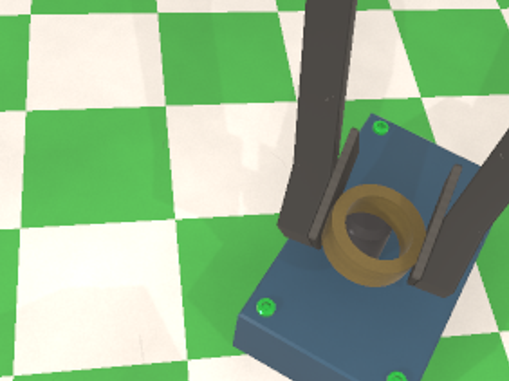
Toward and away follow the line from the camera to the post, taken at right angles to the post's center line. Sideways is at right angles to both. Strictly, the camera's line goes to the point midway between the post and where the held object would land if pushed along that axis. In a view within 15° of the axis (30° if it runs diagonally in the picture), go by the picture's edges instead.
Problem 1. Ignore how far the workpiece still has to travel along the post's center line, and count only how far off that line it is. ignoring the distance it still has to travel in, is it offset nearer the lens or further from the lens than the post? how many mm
nearer the lens, 10.6 mm
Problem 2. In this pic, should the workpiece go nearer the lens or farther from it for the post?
Farther
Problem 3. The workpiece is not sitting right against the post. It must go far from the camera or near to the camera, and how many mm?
Far from the camera, by 10.6 mm.
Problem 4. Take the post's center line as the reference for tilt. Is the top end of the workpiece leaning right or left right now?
Right
